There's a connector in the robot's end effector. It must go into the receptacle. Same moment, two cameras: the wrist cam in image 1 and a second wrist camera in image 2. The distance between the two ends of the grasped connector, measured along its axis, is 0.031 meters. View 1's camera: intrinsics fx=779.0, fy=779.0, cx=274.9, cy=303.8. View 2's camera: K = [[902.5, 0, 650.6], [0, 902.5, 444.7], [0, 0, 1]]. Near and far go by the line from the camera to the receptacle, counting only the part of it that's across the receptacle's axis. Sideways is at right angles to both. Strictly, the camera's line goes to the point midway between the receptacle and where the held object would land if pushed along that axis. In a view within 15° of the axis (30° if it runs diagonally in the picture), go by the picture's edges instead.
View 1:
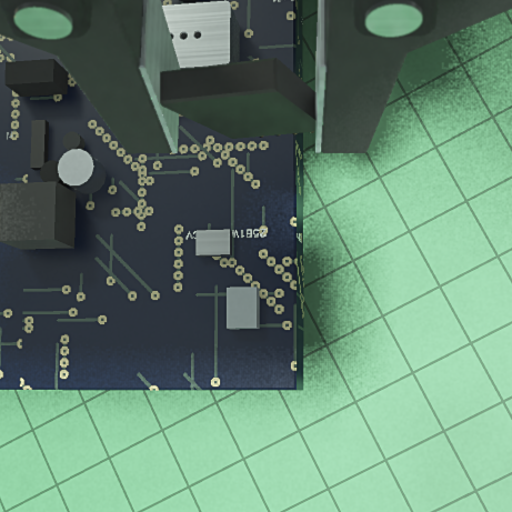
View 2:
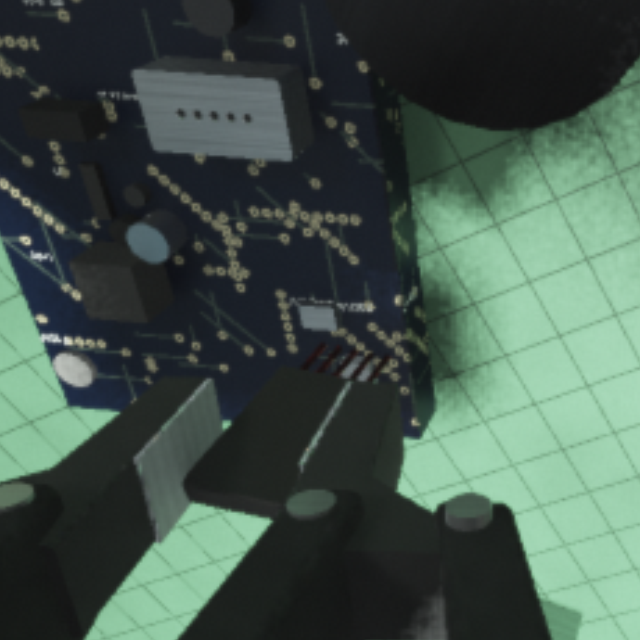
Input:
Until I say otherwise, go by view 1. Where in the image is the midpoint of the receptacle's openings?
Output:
[169, 36]
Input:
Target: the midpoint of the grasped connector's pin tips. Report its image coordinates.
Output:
[294, 131]
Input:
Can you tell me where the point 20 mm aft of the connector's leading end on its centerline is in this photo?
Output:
[249, 102]
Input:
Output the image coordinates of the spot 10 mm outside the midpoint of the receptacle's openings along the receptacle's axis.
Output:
[152, 10]
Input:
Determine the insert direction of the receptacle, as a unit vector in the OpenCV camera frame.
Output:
[0.16, 0.10, 0.98]
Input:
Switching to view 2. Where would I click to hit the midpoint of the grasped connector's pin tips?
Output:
[355, 351]
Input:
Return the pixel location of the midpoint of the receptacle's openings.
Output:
[213, 116]
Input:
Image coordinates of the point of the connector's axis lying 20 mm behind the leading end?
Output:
[281, 443]
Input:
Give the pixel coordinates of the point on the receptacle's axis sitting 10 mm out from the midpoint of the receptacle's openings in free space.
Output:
[178, 137]
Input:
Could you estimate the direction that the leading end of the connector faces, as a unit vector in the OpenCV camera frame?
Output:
[0.25, -0.67, 0.70]
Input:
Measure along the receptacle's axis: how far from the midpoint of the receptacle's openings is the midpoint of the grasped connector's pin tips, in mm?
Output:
20.8 mm
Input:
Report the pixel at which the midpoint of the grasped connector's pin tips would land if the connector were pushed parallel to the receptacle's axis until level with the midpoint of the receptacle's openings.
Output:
[401, 287]
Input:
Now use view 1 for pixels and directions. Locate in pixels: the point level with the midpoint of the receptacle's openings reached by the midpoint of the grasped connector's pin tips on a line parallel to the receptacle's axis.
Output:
[310, 170]
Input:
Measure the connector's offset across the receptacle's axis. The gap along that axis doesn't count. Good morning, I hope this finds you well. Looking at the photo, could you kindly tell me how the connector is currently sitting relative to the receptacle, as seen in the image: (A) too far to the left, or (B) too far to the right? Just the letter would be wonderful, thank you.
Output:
B
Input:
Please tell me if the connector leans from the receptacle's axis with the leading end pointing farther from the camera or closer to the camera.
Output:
Farther
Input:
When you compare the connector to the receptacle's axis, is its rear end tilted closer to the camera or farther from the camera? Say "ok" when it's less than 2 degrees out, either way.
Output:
Closer
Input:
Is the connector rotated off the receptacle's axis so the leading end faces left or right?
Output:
Right
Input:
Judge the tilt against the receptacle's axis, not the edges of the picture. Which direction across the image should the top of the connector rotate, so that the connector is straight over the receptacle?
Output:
Right
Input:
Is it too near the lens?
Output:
Yes
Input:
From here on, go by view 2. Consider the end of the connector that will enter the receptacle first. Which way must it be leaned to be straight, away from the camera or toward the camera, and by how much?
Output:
Away from the camera, 11.7°
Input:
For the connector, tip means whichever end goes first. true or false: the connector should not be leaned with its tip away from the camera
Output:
false
